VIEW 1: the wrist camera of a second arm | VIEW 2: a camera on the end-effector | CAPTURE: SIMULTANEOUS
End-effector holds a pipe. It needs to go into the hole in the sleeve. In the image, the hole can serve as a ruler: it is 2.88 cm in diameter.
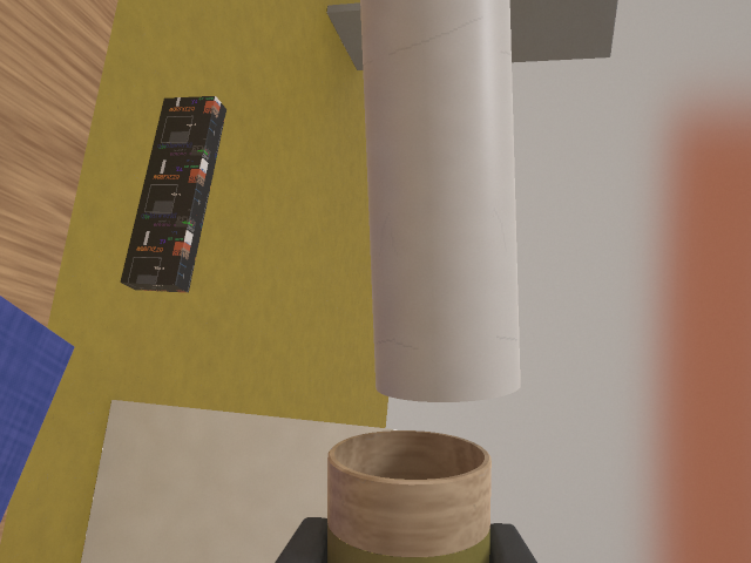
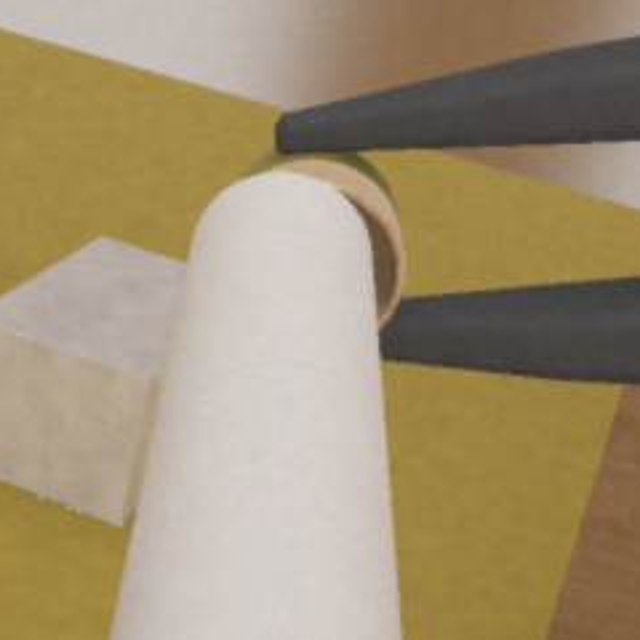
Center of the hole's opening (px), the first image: [409, 452]
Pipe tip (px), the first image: [447, 385]
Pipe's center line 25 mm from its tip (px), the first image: [443, 258]
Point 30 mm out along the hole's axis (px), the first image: [411, 298]
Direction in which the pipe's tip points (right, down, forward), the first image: [0.04, 1.00, 0.06]
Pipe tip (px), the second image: [281, 256]
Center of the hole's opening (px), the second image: [310, 271]
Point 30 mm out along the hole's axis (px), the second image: [309, 345]
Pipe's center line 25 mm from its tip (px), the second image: [276, 326]
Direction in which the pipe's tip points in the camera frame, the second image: [0.08, -0.35, 0.93]
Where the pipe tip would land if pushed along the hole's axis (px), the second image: [282, 230]
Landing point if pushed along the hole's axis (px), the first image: [446, 446]
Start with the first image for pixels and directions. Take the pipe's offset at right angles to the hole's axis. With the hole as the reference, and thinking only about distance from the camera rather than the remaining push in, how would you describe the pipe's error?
Further from the camera than the target
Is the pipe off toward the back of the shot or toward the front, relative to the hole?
Toward the back
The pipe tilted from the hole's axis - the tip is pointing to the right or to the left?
Right
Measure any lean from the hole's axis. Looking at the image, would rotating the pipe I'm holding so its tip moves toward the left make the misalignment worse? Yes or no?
No
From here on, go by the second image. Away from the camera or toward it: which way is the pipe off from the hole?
toward
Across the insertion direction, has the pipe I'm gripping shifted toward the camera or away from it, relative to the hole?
It has shifted toward the camera.
